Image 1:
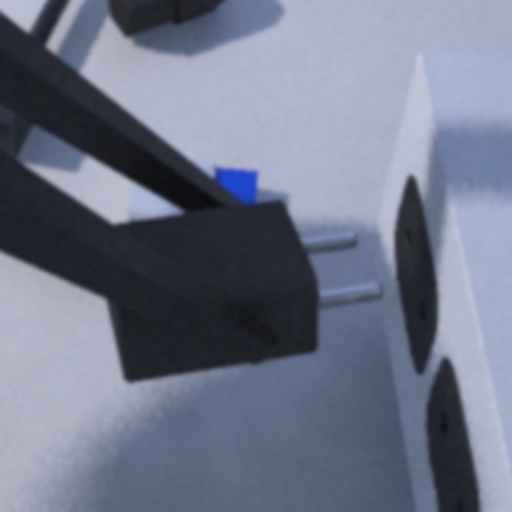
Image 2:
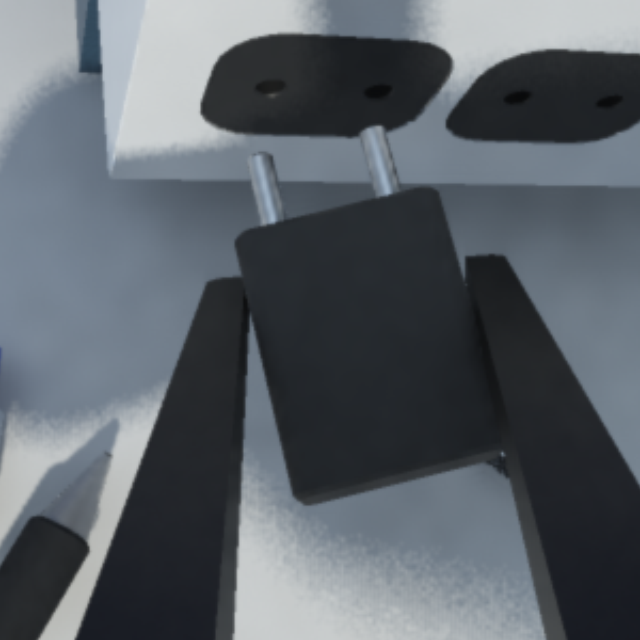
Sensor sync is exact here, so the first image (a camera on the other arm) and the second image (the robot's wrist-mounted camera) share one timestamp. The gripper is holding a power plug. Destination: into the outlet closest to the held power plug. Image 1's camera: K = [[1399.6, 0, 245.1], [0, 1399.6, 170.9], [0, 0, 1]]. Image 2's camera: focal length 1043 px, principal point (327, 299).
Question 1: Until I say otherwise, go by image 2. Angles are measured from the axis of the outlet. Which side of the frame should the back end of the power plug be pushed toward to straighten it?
Left
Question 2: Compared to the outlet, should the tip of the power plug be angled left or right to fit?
Right.
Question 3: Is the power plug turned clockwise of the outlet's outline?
No.
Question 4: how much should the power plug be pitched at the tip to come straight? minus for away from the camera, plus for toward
-4°
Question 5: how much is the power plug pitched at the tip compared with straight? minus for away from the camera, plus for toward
+4°
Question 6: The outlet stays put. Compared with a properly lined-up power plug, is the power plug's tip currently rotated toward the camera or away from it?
The tip is rotated 4° toward the camera.
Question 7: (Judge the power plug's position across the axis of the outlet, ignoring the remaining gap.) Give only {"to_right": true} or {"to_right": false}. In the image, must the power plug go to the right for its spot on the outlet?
{"to_right": true}
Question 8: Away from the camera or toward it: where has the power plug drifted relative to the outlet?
Toward it
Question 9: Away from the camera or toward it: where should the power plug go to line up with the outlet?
Away from it
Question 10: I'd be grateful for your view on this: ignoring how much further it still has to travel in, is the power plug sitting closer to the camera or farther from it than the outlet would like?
closer
